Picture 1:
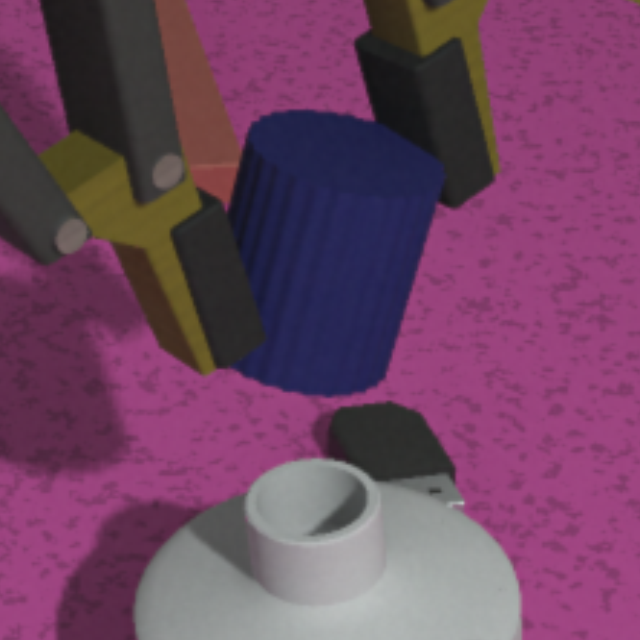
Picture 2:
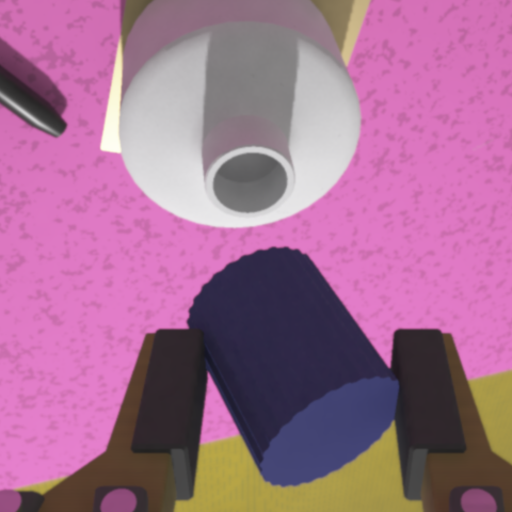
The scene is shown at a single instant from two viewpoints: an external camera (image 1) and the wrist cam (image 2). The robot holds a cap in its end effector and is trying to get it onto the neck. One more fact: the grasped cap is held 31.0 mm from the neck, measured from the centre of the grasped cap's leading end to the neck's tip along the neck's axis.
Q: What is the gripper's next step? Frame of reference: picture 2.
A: Tilt the cap's rear end 18.6° left and 7.2° towards the camera, pivoting on its leading end. Shift the cap 3.0 mm right and 3.2 mm towards the camera. Then push it straight on.
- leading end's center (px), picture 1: (292, 346)
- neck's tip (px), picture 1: (311, 499)
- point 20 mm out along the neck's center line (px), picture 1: (299, 390)
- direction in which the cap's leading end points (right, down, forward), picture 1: [-0.13, 0.87, 0.47]
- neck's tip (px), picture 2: (250, 183)
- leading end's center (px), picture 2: (253, 300)
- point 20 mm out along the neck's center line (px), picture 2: (260, 245)
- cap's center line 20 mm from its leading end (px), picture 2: (304, 384)
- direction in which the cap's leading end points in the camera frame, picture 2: [-0.46, -0.60, 0.65]
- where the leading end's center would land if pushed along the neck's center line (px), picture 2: (238, 197)
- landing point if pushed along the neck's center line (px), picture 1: (312, 519)
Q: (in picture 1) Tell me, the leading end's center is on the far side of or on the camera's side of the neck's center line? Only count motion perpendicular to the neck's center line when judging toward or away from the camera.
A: camera's side
